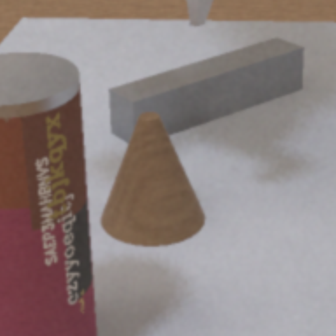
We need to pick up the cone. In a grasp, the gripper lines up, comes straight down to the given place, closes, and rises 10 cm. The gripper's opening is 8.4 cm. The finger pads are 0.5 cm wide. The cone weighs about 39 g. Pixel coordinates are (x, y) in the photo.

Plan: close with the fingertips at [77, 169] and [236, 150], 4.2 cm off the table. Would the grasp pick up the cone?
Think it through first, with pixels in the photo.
Way in: clear.
The fingers overlap it by 0.8 cm from their tips.
They only catch its edge, so the first finger pushes it aside.
Answer: No
